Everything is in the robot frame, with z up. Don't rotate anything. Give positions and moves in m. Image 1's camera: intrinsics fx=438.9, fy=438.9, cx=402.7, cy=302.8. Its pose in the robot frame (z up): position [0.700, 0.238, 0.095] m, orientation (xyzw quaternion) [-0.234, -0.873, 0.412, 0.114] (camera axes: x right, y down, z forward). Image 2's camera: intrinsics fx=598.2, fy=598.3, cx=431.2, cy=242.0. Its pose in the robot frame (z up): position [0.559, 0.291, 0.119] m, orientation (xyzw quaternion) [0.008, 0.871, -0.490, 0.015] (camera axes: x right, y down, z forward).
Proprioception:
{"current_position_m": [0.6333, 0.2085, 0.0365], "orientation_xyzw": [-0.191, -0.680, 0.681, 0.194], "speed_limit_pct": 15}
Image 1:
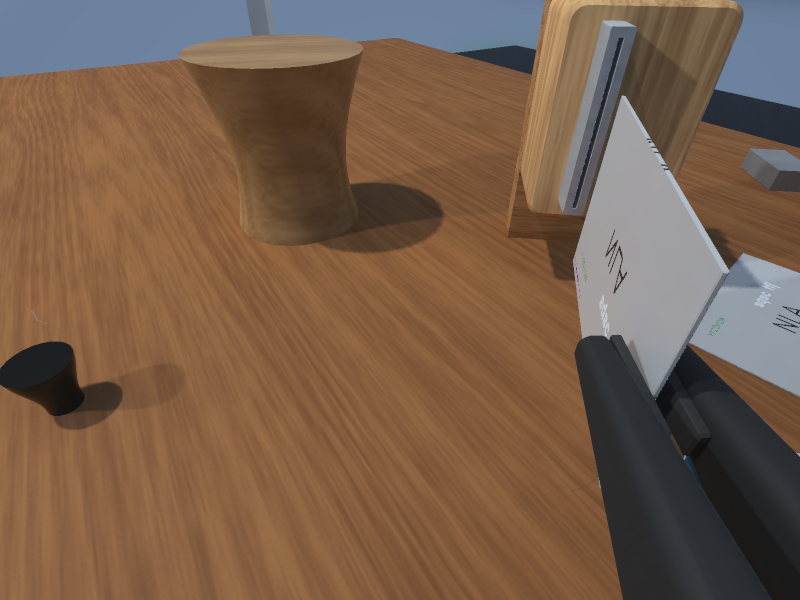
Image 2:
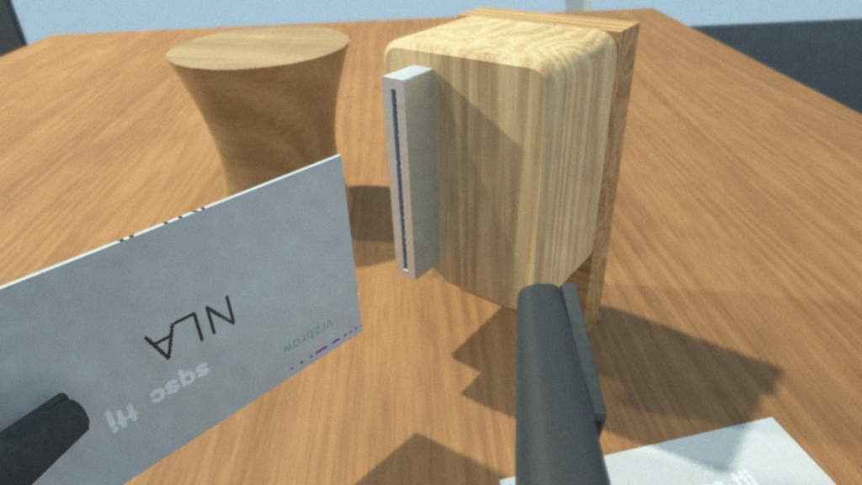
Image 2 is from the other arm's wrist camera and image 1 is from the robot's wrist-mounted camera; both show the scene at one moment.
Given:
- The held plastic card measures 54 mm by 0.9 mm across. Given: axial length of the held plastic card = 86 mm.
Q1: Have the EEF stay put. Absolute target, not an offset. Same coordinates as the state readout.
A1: [0.6333, 0.2085, 0.0365]
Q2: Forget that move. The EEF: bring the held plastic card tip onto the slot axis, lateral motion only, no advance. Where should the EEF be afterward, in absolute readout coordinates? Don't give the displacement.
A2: [0.6325, 0.2091, 0.0471]
